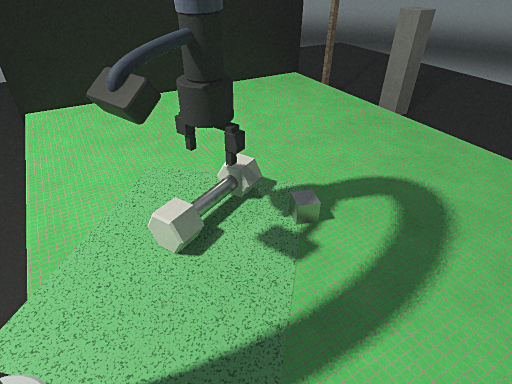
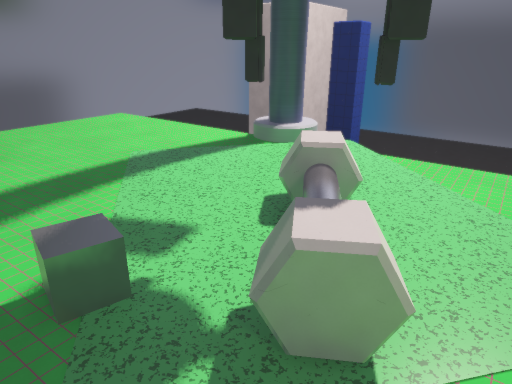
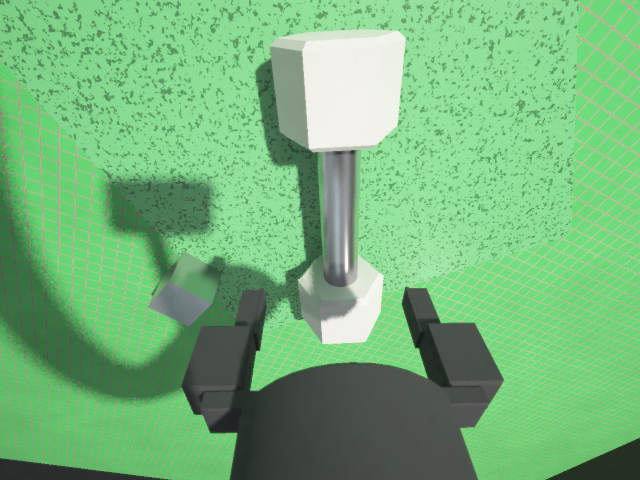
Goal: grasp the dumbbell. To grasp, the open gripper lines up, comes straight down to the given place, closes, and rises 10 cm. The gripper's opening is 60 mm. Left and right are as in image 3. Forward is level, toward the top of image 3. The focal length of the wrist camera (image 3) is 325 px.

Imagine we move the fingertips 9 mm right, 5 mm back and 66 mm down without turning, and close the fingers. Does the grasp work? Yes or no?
No

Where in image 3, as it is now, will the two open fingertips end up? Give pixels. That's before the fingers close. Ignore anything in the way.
(293, 223) and (391, 223)
